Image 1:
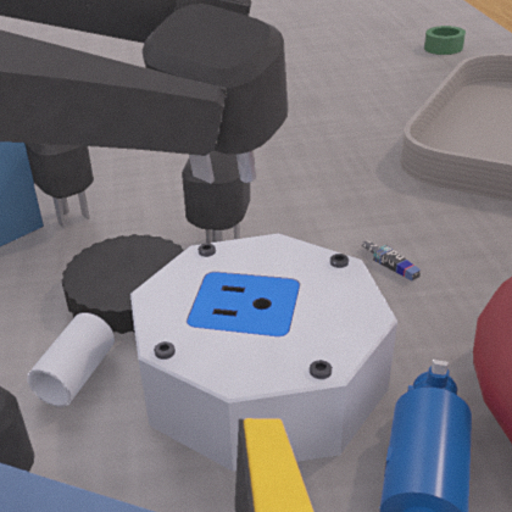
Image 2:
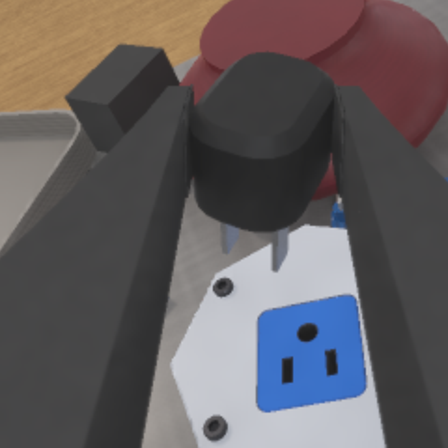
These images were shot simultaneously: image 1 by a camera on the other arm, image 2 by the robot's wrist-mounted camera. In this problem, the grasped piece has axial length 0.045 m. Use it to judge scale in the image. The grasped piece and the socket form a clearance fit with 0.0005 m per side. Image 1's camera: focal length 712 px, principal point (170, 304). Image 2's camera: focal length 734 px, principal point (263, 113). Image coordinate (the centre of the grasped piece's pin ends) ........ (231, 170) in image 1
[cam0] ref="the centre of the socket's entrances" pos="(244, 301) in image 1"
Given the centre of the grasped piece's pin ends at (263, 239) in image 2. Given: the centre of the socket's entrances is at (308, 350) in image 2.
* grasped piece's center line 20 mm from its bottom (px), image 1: (222, 116)
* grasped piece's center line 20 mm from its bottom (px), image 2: (263, 179)
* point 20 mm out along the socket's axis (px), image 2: (288, 308)
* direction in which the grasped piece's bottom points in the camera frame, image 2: [0.00, 0.78, 0.63]
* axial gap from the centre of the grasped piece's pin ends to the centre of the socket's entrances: 49.7 mm
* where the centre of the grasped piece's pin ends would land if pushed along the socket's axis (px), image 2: (318, 353)
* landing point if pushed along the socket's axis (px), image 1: (237, 306)
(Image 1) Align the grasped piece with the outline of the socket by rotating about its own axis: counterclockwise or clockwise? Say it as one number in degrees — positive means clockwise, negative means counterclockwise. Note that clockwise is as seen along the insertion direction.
-24.4
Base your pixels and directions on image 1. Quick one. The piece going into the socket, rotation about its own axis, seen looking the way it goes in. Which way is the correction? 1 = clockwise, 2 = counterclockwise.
2
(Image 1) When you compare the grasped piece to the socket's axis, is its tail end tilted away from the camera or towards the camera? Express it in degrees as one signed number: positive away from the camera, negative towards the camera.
-17.4
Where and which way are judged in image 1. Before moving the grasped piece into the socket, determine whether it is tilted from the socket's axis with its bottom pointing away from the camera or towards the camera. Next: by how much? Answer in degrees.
17.4 degrees away
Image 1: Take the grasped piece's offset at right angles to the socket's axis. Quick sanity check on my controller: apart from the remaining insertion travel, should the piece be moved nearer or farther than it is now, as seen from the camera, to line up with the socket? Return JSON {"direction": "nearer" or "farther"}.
{"direction": "farther"}
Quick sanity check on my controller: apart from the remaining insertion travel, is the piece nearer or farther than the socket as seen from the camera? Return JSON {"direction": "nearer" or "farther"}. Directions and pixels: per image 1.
{"direction": "nearer"}
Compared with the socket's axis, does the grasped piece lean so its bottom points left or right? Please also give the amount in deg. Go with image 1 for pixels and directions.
4.6 degrees right
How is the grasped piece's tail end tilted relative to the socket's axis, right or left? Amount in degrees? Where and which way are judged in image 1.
4.6 degrees left
